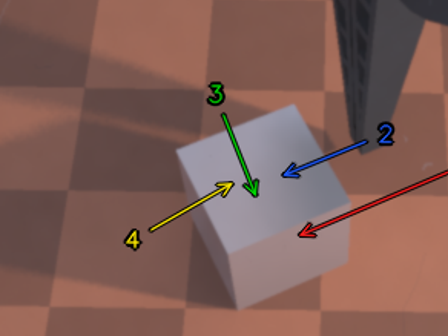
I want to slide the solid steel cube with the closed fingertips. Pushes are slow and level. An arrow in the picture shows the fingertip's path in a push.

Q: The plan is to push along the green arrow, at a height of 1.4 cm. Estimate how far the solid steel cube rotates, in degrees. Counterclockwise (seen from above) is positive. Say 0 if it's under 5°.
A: 0
